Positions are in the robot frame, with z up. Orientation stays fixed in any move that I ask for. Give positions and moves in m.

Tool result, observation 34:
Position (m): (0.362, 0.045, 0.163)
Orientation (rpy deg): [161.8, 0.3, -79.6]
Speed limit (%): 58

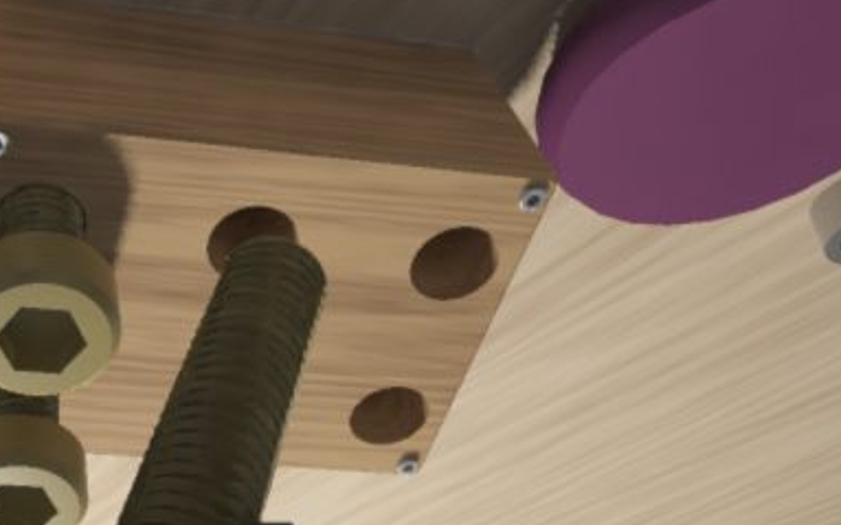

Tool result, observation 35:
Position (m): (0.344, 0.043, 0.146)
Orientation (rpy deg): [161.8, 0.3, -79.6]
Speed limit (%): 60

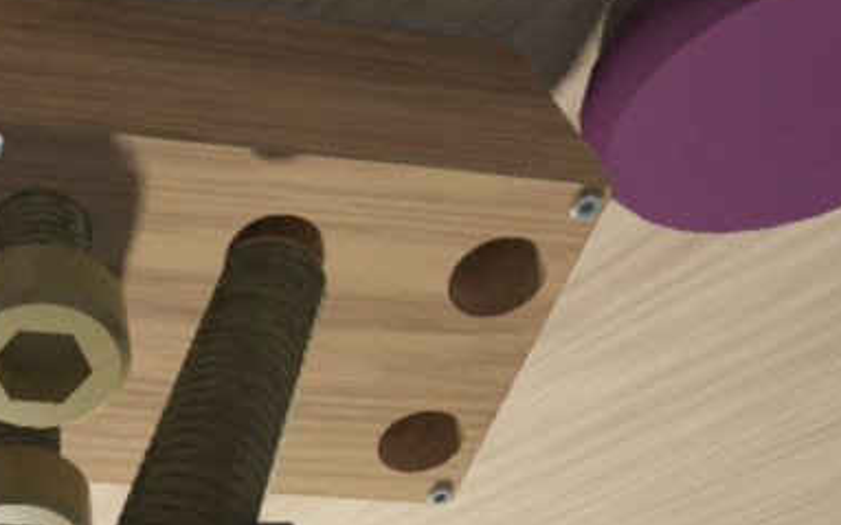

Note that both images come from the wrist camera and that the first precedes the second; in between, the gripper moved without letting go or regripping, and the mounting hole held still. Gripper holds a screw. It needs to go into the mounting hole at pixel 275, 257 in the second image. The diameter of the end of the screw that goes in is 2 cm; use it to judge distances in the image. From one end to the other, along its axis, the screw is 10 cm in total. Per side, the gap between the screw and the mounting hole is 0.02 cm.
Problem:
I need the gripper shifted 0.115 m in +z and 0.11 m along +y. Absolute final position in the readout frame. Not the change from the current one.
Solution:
(0.344, 0.153, 0.261)
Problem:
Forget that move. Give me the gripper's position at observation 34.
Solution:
(0.362, 0.045, 0.163)
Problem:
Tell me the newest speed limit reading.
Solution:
60%
